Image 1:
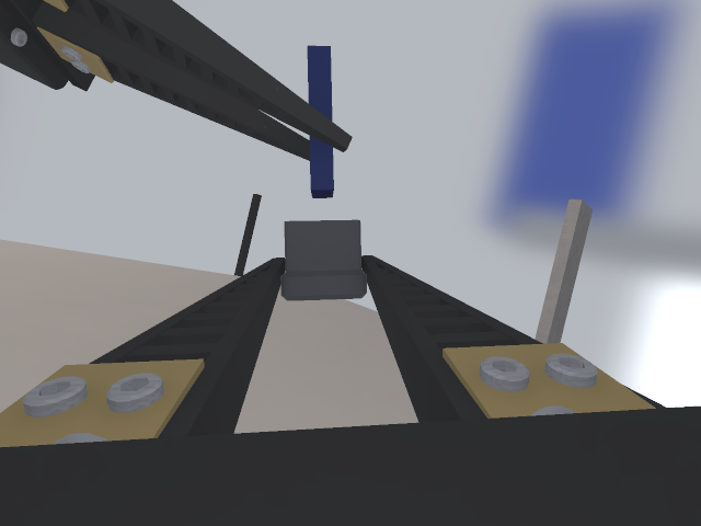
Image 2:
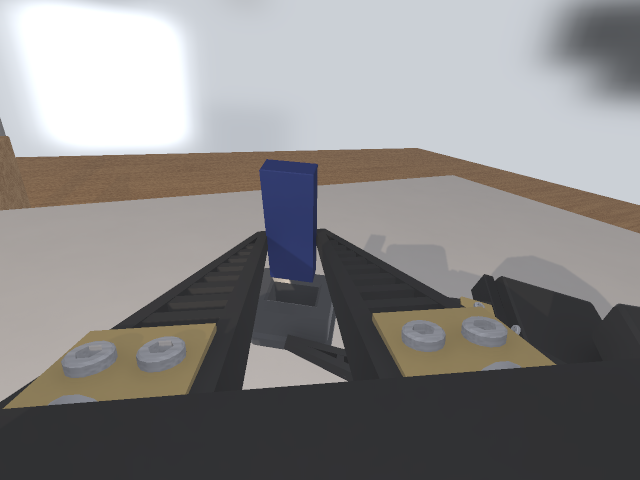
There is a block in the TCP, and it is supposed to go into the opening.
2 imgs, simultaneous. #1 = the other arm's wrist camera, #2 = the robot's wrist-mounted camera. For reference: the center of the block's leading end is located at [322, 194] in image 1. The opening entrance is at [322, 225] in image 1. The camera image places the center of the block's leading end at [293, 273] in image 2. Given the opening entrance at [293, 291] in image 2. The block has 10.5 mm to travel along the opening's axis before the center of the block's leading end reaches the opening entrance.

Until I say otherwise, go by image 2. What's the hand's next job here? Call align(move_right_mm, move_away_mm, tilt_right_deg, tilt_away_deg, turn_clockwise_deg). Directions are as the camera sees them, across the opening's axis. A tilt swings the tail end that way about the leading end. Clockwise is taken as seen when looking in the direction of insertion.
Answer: align(-0.4, -0.1, 0, 0, 0)

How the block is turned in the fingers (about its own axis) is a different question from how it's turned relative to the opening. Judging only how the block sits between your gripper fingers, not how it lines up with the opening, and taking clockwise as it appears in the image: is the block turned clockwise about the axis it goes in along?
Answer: Yes

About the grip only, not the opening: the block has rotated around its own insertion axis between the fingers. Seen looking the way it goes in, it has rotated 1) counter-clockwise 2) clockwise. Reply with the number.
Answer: 2
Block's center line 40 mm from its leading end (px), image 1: [319, 77]
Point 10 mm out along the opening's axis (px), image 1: [321, 196]
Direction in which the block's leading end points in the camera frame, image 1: [0.02, 1.00, 0.02]
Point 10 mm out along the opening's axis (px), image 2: [292, 274]
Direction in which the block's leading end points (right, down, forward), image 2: [-0.02, 0.78, 0.63]
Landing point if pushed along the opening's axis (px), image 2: [294, 291]
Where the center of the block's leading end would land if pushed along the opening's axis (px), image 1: [323, 225]
